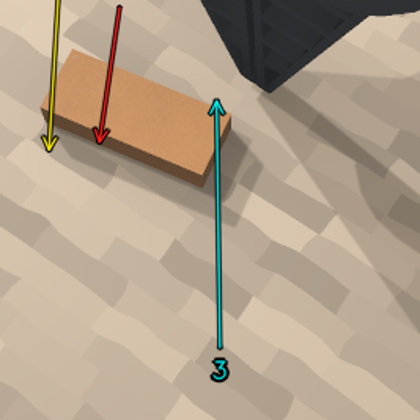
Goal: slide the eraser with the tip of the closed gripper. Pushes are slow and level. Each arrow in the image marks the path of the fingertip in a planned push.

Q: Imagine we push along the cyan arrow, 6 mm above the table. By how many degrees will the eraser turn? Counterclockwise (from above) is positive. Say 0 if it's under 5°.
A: 40

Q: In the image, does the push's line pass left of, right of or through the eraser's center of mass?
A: Right of it

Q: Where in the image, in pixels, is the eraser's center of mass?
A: (136, 117)

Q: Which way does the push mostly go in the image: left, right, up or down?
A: up

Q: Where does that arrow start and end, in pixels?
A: From (219, 347) to (216, 101)
